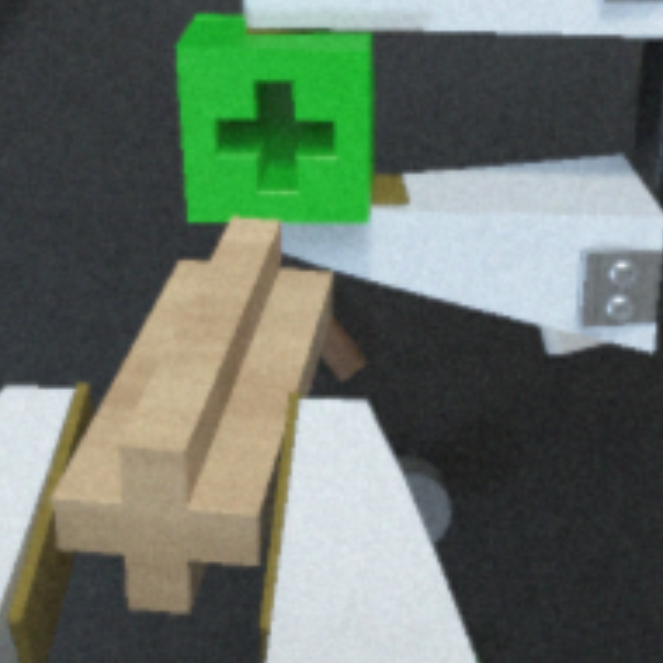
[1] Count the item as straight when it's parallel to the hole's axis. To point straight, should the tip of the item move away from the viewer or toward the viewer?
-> away
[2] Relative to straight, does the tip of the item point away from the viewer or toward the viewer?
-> toward
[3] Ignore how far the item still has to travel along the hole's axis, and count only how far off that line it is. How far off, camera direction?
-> 2.2 mm too close to the camera.
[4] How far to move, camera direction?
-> 2.2 mm away from the camera.
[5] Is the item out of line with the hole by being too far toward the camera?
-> Yes
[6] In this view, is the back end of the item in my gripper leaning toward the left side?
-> Yes
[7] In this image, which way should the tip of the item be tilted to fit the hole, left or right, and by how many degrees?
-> Left, 4 degrees
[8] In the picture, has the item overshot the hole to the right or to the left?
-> It has overshot to the right.
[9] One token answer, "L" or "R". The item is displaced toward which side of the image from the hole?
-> R
